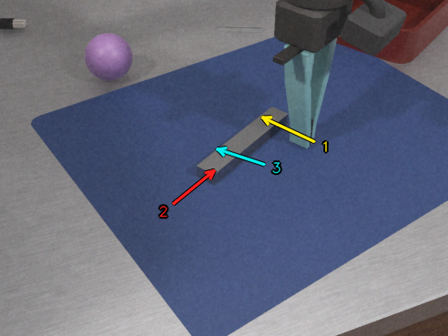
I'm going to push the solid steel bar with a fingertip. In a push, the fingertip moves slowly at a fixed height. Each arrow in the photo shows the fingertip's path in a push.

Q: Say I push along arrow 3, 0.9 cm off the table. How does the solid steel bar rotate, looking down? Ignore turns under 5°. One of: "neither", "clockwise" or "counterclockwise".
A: clockwise
